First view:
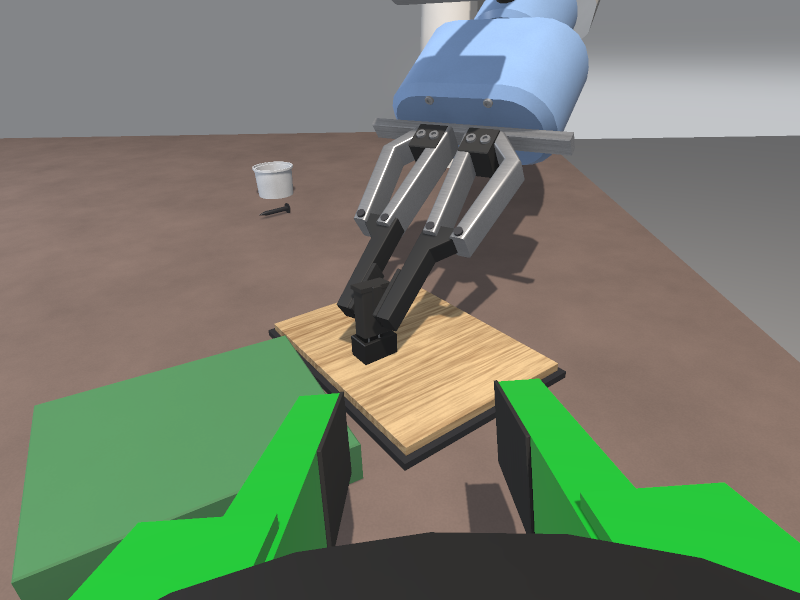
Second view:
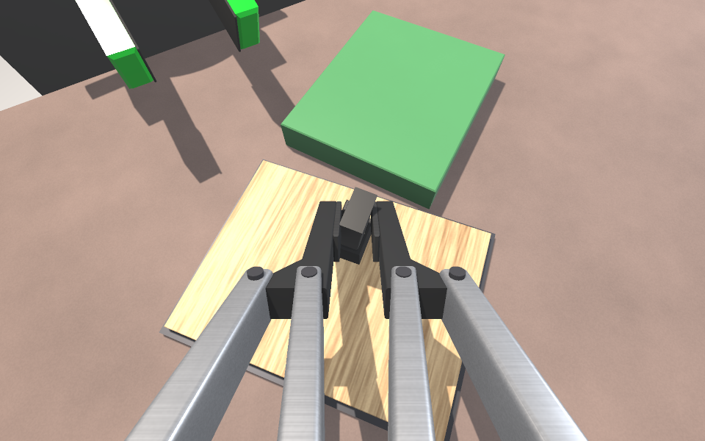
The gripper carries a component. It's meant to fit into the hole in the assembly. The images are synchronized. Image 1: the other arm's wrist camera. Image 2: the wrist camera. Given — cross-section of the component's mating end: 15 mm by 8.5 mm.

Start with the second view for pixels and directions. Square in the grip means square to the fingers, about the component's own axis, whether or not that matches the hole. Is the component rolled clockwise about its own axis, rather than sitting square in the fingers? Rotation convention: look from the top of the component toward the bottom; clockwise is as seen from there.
Yes
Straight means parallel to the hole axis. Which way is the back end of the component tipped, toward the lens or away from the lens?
Toward the lens
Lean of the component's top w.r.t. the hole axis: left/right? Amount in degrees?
Right, 3.9°
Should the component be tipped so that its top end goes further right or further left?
left
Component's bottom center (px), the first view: (373,332)
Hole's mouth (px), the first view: (373,334)
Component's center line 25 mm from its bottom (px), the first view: (370,283)
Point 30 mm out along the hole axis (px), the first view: (370,278)
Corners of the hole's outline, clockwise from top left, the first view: (355,335), (381,325), (392,332), (365,343)
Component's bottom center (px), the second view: (354,231)
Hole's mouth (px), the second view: (353,232)
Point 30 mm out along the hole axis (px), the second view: (353,198)
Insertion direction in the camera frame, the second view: [0.00, 0.45, 0.89]
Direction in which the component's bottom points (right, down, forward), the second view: [-0.07, 0.36, 0.93]
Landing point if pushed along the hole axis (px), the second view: (354,232)
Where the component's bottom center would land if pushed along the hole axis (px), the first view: (373,334)
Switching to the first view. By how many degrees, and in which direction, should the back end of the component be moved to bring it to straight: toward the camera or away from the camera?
6.8°, toward the camera
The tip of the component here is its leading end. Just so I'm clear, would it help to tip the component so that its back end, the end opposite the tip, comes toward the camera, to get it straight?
Yes
